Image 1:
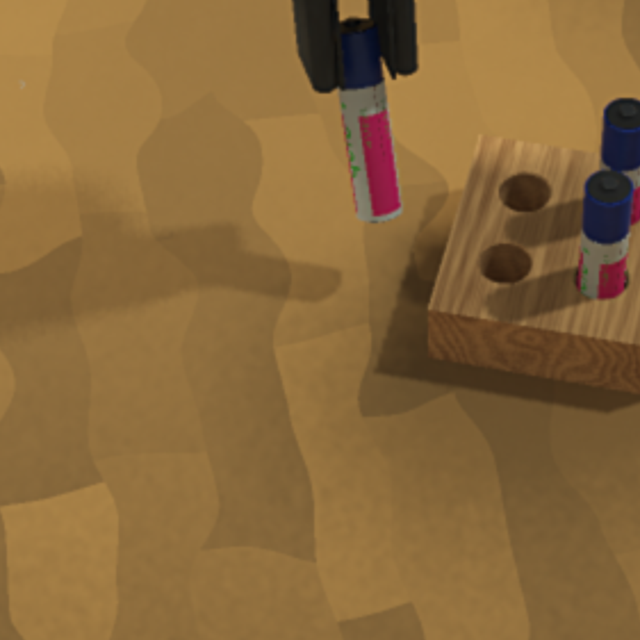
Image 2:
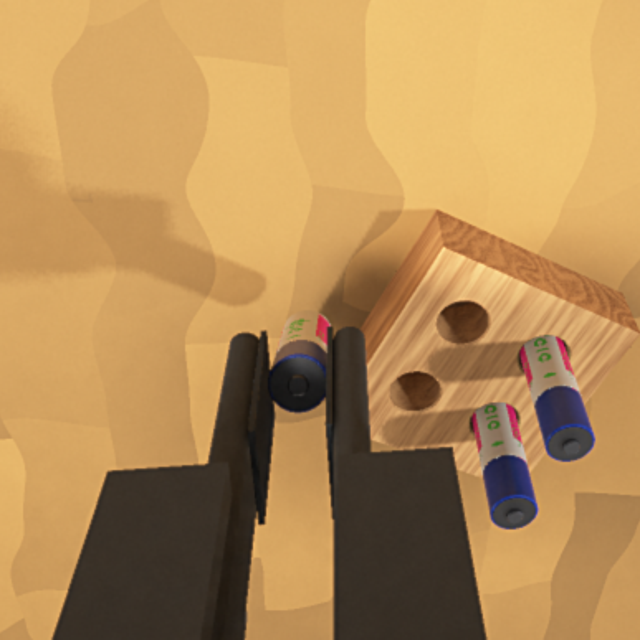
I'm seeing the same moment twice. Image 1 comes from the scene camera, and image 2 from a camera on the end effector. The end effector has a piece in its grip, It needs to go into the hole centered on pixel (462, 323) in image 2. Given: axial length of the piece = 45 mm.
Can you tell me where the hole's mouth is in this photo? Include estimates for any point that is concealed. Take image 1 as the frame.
(524,191)

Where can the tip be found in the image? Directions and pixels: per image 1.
(379,214)

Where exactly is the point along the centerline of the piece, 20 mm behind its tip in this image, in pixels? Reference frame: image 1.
(367,130)

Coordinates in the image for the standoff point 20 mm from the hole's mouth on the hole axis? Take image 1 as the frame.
(527,128)

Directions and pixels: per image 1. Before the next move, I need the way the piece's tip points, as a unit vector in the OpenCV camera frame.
[0.13, 0.84, 0.54]

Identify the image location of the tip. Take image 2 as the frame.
(307,333)

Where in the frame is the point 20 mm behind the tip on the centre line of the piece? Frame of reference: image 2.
(303,353)

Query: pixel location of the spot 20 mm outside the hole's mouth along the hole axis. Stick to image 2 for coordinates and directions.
(474,380)

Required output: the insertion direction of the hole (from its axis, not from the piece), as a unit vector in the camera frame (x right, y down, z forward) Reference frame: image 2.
[-0.12, -0.53, 0.84]

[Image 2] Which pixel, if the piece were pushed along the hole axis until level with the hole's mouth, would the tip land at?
(307,327)

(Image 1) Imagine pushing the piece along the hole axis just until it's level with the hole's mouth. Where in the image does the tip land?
(380,220)

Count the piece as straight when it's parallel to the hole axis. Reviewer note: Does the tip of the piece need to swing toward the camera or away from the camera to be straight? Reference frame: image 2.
The tip needs to swing 25° toward the camera.

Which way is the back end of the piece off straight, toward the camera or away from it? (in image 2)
Toward the camera, by 25°.

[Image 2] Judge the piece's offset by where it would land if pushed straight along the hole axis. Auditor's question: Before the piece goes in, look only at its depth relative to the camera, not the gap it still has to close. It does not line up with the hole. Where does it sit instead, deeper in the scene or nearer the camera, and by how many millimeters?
Nearer the camera, 2.7 mm

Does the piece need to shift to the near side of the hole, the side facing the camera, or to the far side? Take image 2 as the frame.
far

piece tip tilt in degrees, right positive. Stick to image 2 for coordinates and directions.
-2

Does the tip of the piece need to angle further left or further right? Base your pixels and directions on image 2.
Further right

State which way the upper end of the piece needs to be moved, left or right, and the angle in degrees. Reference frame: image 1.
Right, 7 degrees

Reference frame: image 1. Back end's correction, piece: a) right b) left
a

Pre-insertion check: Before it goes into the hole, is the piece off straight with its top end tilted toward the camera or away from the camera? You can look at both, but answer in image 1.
Its top end is tilted 24° away from the camera.

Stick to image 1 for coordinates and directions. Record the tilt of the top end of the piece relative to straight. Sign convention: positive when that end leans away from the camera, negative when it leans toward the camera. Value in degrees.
24°
